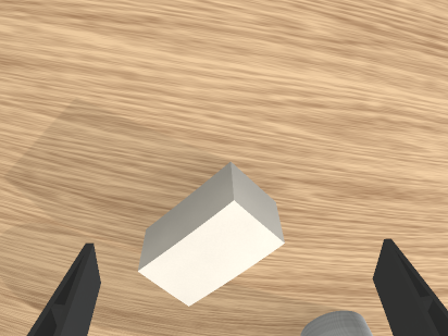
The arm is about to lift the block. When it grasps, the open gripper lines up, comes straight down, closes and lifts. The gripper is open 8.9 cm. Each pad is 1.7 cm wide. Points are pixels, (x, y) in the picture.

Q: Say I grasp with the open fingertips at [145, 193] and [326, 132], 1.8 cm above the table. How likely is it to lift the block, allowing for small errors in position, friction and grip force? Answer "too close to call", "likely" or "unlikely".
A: unlikely
